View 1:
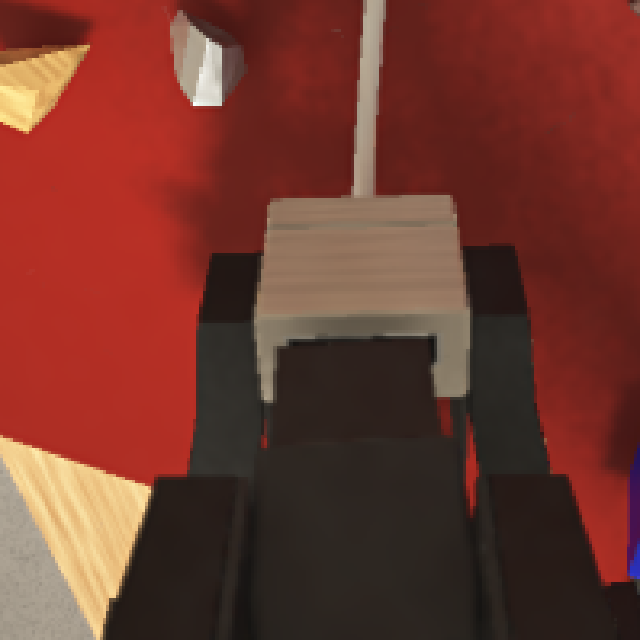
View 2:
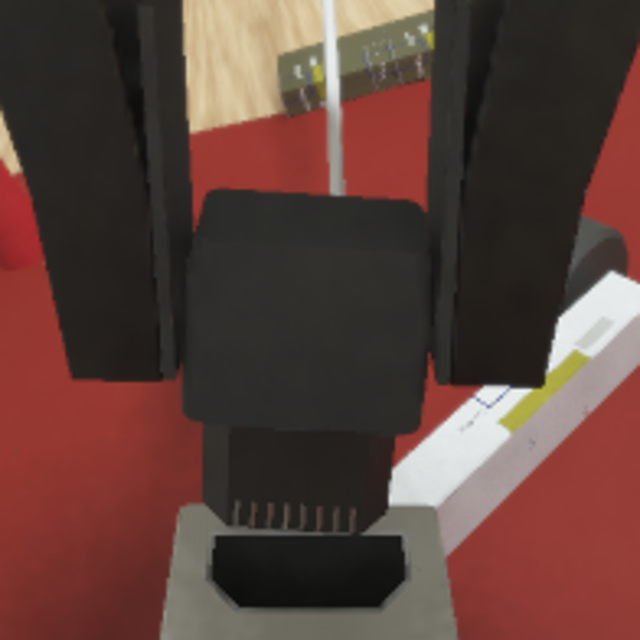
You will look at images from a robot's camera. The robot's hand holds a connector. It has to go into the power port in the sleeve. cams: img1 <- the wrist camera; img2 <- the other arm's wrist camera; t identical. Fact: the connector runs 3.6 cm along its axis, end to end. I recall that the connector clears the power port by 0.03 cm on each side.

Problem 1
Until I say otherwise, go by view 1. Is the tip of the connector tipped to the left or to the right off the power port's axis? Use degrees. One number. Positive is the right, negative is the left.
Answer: -3
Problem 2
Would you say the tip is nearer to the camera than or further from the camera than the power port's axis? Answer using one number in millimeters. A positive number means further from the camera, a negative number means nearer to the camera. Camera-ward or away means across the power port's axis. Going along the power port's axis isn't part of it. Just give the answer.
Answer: -5
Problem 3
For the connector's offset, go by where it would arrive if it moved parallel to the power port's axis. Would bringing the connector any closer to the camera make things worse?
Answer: Yes
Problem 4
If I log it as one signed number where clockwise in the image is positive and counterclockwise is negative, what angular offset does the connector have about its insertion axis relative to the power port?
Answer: 2°
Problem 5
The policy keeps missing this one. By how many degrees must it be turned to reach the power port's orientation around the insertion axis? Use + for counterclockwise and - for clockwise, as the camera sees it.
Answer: 2°
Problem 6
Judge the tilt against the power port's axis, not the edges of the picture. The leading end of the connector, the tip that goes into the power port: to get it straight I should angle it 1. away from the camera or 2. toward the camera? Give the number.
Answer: 2
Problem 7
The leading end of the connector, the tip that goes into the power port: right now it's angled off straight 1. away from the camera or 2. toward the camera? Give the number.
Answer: 1
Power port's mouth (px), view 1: (363, 358)
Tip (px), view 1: (351, 362)
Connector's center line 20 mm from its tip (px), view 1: (359, 511)
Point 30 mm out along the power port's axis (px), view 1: (365, 594)
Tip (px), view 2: (294, 502)
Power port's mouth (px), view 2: (308, 569)
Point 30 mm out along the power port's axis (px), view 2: (309, 346)
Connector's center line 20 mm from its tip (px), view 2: (304, 354)
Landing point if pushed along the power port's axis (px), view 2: (294, 531)
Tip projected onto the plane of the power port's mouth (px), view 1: (351, 334)
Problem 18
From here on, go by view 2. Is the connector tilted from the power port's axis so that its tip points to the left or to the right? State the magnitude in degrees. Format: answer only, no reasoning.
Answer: 3 degrees left
